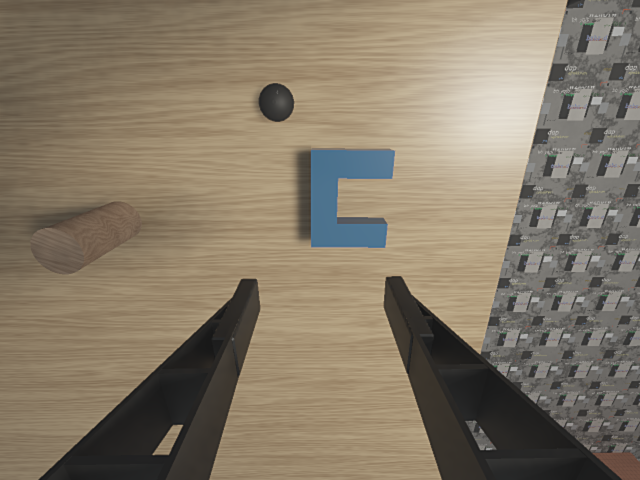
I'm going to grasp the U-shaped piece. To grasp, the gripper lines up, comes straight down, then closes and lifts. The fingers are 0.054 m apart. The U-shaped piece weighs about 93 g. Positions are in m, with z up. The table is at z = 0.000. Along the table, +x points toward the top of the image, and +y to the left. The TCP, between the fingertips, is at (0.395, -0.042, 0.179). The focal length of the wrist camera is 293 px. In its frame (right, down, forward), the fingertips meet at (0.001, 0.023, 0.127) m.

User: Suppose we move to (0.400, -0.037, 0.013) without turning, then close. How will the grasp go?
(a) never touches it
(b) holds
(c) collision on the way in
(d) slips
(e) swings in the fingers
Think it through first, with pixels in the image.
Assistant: Open fingertips: (286, 194) and (343, 193)
Their height above the table: 0.013 m
Way in: clear.
The fingers overlap it by 0.009 m from their tips.
Width at the pads: 0.024 m
Once gripped, the pads press on it head-on.
Weight: about 93 g
Center of mass: (343, 199), 0.020 m horizontally from the middle of where it's gripped
The pads can hold that.
Answer: b

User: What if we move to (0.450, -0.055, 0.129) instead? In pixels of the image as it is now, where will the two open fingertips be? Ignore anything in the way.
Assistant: (294, 152) and (398, 150)

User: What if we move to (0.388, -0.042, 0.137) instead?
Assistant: (274, 264) and (367, 262)

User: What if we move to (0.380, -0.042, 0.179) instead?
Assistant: (262, 322) and (381, 320)

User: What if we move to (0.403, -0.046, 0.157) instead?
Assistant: (275, 255) and (384, 253)
